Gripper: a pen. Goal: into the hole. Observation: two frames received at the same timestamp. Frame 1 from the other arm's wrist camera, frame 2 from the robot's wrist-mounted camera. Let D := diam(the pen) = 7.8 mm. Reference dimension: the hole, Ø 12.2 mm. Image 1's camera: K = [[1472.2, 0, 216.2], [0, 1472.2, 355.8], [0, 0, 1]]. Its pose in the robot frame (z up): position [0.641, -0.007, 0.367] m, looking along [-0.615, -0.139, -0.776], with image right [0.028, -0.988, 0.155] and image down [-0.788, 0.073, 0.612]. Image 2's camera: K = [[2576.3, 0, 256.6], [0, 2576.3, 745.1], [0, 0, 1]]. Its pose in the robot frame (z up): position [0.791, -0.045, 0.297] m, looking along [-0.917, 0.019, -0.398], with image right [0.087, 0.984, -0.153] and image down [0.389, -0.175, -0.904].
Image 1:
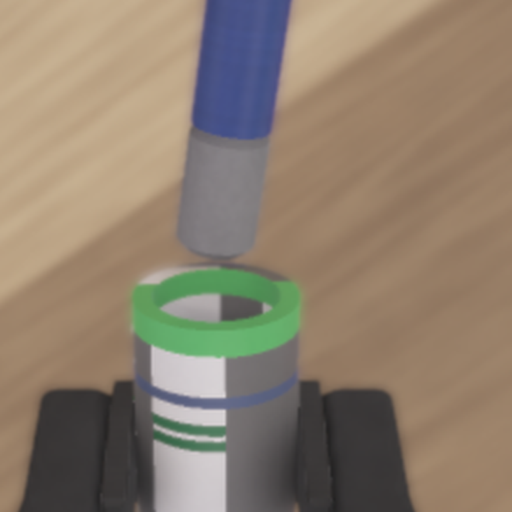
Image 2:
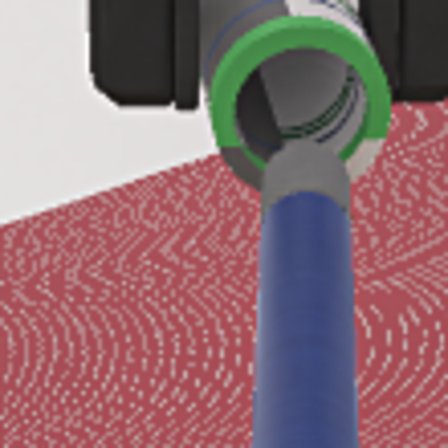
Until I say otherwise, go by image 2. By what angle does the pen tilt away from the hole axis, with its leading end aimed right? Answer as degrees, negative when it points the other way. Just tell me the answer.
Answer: 6.9
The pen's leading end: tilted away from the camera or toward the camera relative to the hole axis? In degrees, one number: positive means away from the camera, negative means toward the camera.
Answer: 3.3
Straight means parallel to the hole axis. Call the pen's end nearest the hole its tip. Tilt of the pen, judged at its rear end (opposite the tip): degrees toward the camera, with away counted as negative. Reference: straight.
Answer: 3.3°
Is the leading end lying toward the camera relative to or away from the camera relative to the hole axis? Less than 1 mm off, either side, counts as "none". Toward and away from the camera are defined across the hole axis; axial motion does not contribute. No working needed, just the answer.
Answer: Away
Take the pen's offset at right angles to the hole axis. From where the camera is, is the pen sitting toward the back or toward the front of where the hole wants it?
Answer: back
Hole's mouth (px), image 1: x=216, y=294
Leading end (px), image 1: x=213, y=248
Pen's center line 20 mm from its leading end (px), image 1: x=242, y=45
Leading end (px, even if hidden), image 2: x=306, y=180
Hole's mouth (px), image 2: x=301, y=114
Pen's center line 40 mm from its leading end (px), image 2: x=305, y=377
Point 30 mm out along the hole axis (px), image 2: x=351, y=253
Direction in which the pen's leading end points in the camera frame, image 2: [0.02, -0.56, 0.83]
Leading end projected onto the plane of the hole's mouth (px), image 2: x=302, y=169
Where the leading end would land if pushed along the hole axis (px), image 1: x=213, y=273
